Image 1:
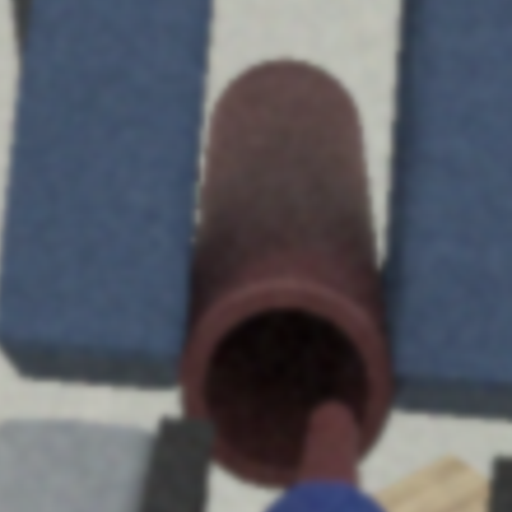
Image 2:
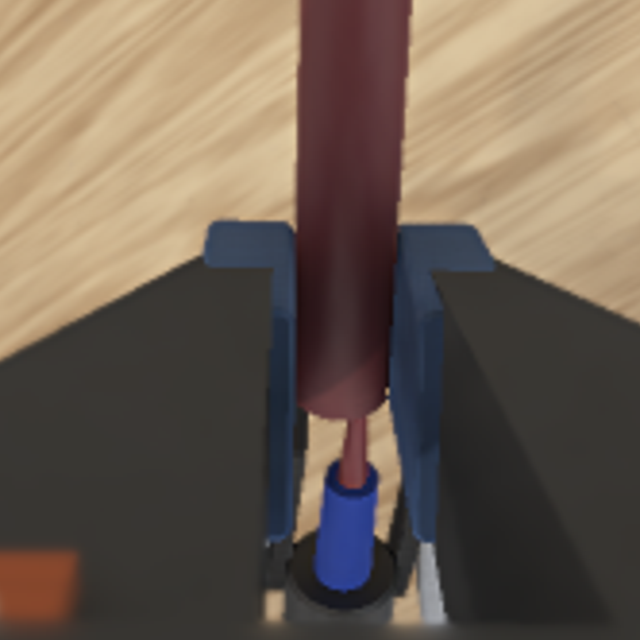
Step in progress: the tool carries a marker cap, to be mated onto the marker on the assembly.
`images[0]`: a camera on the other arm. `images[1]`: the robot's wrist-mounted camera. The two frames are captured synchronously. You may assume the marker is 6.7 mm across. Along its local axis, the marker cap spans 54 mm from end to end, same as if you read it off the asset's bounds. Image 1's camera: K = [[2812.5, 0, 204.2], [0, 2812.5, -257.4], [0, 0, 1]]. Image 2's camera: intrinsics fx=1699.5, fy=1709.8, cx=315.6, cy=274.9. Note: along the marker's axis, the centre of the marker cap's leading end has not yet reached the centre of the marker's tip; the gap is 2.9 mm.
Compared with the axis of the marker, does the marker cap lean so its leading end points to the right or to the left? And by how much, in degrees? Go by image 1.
Right, 2 degrees
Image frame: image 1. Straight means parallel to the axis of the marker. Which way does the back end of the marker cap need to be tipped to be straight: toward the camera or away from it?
The back end needs to be tipped toward the camera.
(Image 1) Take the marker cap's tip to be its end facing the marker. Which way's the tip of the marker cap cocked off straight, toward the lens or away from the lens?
Toward
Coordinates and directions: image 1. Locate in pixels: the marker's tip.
(332, 423)
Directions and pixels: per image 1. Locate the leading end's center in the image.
(286, 388)
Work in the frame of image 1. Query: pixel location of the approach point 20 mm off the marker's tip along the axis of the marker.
(341, 245)
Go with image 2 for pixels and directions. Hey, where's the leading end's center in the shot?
(339, 391)
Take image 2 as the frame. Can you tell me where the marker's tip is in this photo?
(359, 410)
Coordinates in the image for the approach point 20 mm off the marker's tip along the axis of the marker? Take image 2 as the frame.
(373, 274)
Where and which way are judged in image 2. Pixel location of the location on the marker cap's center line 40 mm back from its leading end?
(353, 48)
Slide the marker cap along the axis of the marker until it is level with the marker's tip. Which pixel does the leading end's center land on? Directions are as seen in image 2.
(338, 410)
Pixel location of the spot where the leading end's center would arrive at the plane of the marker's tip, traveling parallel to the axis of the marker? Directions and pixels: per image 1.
(283, 417)
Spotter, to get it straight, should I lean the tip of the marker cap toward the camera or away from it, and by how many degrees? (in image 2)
Away from the camera, 9°
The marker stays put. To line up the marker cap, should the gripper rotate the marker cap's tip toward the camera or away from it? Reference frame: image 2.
Rotate the tip 9° away from the camera.
